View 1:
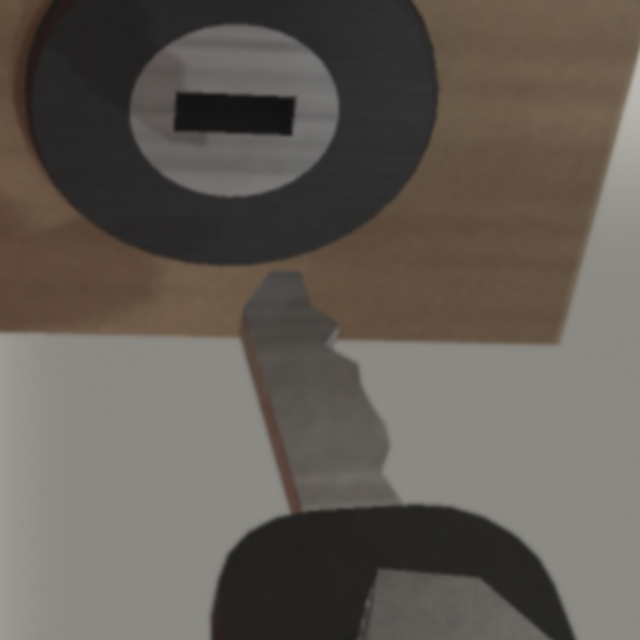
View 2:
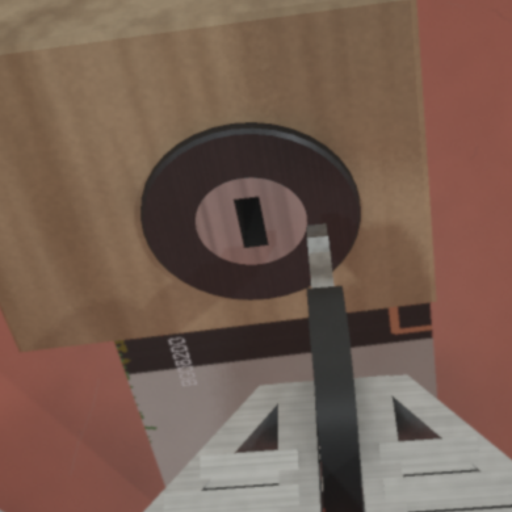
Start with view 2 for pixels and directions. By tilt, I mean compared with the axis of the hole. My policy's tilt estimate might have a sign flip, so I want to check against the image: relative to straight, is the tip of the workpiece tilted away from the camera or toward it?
The tip is tilted away from the camera.
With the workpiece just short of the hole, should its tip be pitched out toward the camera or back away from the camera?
Out toward the camera
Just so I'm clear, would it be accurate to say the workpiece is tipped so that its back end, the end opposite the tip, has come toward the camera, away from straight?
Yes
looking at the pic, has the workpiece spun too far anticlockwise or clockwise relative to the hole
clockwise
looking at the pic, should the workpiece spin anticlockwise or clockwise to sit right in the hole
anticlockwise
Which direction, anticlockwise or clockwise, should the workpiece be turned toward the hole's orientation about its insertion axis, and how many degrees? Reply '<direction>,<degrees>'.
anticlockwise,4
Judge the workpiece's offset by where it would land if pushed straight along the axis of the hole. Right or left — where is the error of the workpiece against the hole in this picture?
Right
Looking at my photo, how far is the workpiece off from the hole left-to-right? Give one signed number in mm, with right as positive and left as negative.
+7.0 mm
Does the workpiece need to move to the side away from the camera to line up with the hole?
Yes
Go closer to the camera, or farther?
Farther.
